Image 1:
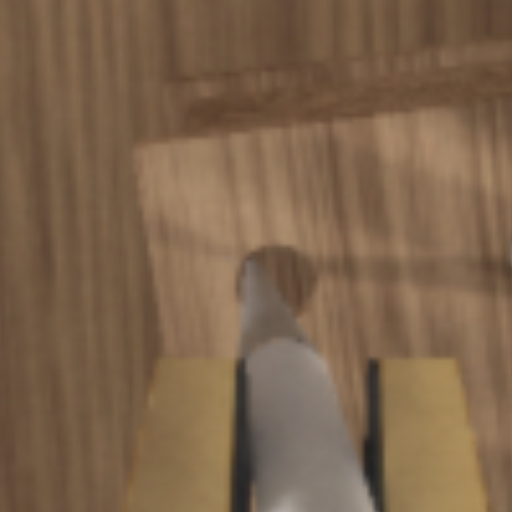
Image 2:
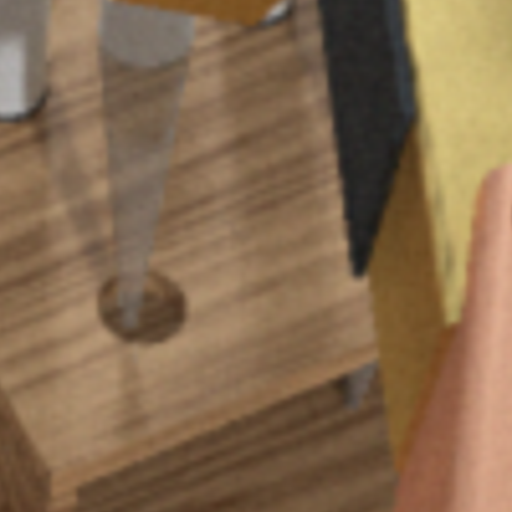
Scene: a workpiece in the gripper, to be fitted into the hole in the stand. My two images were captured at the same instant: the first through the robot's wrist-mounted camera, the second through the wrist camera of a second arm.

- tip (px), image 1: (252, 266)
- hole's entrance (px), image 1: (276, 284)
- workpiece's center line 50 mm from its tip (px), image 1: (295, 435)
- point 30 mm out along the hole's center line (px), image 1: (271, 374)
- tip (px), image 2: (128, 320)
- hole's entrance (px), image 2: (142, 306)
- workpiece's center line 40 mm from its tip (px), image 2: (147, 15)
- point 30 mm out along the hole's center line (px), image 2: (167, 110)
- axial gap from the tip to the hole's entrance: 2.1 mm
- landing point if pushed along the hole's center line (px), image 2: (126, 333)
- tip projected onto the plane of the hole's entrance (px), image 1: (253, 261)
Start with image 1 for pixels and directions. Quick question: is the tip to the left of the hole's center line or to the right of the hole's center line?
left
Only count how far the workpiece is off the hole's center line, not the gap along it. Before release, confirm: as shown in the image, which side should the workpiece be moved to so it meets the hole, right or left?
Right
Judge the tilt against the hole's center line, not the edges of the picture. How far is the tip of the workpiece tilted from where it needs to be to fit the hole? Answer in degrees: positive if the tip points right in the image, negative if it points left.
-5°
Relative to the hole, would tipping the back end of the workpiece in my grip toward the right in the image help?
No
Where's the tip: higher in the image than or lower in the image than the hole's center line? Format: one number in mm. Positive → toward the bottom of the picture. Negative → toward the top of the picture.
-2.4
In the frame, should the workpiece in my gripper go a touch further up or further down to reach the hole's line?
down
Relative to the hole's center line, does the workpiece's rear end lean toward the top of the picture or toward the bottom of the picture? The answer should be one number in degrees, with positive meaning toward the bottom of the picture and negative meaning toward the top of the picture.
0
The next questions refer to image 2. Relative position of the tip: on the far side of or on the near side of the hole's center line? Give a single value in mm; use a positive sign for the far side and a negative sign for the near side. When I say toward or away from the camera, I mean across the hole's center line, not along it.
-3.2
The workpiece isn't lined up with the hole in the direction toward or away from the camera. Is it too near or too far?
Too near
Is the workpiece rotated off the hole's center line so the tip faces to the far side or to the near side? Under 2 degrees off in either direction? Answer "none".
near side
